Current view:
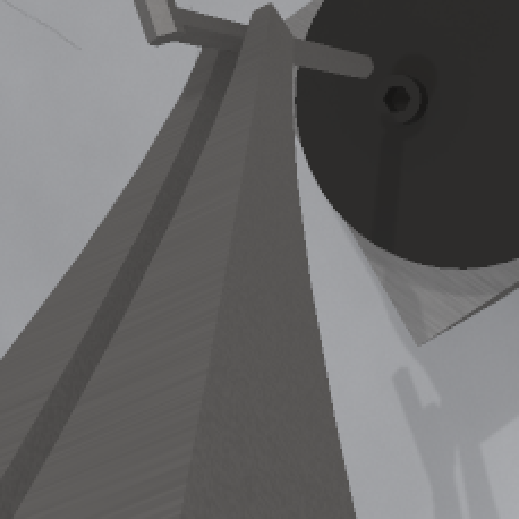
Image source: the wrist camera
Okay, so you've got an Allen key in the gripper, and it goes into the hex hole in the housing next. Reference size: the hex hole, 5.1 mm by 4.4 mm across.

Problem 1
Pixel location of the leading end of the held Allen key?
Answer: (362, 66)
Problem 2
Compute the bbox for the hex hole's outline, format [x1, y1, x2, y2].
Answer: [383, 86, 410, 112]
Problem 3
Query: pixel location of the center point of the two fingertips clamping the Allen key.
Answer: (253, 28)
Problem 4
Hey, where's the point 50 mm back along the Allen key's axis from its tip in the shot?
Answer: (233, 37)
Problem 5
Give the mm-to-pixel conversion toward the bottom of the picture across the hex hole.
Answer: 5.8
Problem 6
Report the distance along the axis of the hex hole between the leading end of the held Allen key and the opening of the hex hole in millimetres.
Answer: 15.7 mm
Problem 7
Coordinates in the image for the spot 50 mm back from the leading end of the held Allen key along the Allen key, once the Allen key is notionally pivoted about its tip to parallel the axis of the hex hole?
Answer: (233, 37)
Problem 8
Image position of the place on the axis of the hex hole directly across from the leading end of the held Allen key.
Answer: (368, 94)
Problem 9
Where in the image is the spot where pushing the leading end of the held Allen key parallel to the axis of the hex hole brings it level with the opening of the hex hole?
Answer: (391, 73)
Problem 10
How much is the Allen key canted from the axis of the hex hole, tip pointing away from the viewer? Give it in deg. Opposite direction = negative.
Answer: 0.0
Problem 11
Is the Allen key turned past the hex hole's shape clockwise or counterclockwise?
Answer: clockwise
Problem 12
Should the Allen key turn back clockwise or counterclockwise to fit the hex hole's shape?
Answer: counterclockwise
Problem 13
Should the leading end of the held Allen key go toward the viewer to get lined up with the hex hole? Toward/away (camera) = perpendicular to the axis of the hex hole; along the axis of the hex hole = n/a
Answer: Yes
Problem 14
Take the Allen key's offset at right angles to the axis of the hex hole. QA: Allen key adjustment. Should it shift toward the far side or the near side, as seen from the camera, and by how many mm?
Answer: Near side, 1.9 mm
